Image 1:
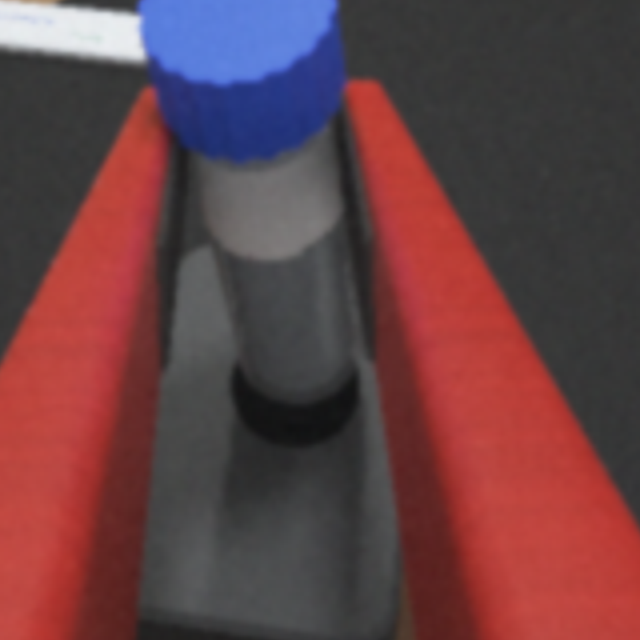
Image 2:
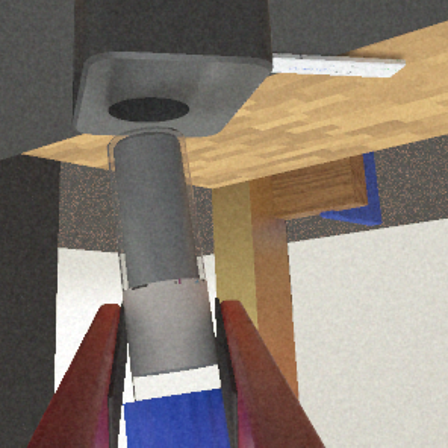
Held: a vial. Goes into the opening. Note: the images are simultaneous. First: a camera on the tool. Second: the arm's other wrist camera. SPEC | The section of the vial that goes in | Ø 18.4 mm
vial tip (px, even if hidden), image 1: [301, 344]
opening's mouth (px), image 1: [295, 383]
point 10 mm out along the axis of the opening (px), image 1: [295, 340]
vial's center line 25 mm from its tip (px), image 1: [280, 238]
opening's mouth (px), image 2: [148, 110]
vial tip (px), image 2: [145, 139]
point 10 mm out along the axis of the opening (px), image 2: [149, 152]
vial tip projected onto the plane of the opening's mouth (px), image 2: [145, 113]
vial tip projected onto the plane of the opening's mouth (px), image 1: [301, 371]
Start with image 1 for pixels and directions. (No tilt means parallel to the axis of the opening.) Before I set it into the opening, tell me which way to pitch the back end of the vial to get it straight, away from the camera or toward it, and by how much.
Away from the camera by 3°
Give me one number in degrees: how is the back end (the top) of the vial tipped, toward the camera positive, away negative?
+3°
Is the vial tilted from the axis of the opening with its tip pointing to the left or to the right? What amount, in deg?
6 degrees right
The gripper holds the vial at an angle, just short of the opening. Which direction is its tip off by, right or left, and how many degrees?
Right, 6 degrees
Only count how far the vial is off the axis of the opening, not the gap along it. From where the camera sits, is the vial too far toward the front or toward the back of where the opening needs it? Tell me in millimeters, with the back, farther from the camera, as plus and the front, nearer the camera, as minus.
+2 mm
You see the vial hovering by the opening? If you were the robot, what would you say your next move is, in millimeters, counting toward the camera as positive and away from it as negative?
+2 mm
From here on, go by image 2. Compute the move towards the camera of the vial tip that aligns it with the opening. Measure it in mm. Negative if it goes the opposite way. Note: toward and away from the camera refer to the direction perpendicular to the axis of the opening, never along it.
2
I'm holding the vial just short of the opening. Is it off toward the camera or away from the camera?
It's off away from the camera.
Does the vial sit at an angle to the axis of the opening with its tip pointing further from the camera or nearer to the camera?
further
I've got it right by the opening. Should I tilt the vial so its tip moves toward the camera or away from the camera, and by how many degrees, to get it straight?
Tip toward the camera, 3°
